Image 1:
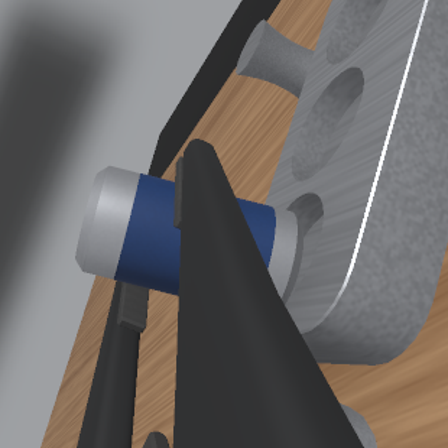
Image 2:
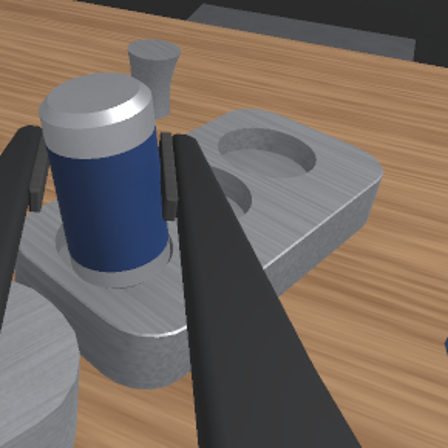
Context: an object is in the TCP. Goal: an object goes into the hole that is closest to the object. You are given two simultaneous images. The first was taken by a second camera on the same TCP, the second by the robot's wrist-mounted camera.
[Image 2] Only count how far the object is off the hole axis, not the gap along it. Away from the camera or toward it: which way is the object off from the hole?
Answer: toward

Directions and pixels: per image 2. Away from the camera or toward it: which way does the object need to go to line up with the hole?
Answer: away

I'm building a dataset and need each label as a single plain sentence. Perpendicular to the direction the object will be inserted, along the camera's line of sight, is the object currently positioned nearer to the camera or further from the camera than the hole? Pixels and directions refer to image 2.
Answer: It is positioned nearer to the camera.

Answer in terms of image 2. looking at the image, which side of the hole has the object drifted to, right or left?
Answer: right

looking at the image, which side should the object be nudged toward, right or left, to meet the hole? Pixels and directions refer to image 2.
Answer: left

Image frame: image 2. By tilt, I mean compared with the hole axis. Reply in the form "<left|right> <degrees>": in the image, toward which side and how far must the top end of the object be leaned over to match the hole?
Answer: right 11

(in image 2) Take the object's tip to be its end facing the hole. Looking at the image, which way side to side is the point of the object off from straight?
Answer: Right

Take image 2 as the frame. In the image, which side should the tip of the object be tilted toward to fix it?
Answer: Left
